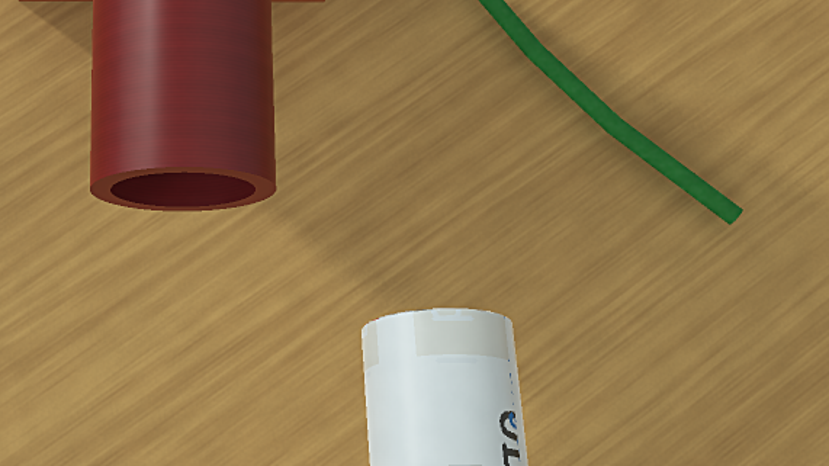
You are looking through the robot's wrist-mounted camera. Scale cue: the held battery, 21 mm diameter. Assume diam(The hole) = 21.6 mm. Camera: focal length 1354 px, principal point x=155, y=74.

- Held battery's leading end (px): x=436, y=325
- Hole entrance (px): x=182, y=190
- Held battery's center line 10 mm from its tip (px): x=442, y=396
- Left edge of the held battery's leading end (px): x=361, y=327
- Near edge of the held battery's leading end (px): x=441, y=306
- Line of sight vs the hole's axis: 76°
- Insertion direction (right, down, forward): [0.00, -0.95, 0.32]
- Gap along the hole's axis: 20.3 mm
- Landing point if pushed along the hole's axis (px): x=427, y=185
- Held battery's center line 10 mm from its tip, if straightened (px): x=440, y=397
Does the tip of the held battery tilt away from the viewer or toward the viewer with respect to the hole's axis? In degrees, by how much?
Away, 6°
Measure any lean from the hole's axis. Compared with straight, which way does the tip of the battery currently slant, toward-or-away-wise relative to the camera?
Away from the camera
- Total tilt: 6°
